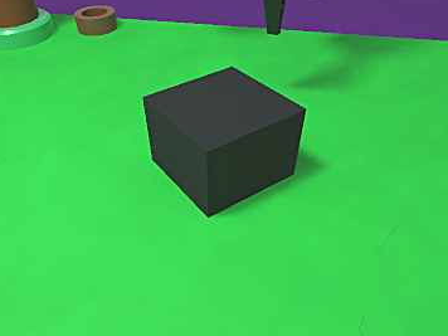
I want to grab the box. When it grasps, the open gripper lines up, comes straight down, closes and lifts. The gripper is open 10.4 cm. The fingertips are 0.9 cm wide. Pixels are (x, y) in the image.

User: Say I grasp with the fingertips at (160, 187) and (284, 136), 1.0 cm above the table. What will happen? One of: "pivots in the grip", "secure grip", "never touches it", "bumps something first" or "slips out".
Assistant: secure grip
